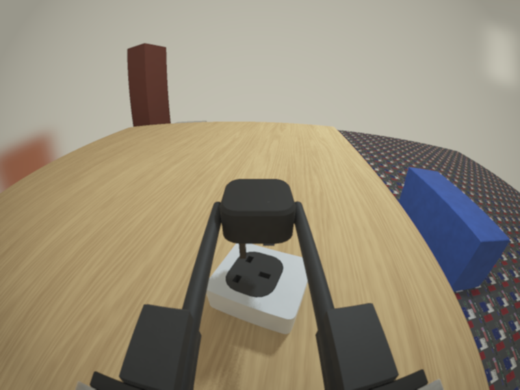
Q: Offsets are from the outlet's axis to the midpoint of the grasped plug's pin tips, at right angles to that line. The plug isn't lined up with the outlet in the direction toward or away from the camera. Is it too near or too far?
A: Too far
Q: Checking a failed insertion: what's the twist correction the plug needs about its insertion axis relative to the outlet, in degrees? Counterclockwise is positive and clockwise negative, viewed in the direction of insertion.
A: -22.9°
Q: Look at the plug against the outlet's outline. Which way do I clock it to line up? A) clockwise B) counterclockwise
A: A
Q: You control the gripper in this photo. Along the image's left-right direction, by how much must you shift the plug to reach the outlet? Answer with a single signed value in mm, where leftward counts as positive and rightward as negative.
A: +2 mm
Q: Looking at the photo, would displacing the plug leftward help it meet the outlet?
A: Yes
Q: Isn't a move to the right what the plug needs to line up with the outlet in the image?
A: No
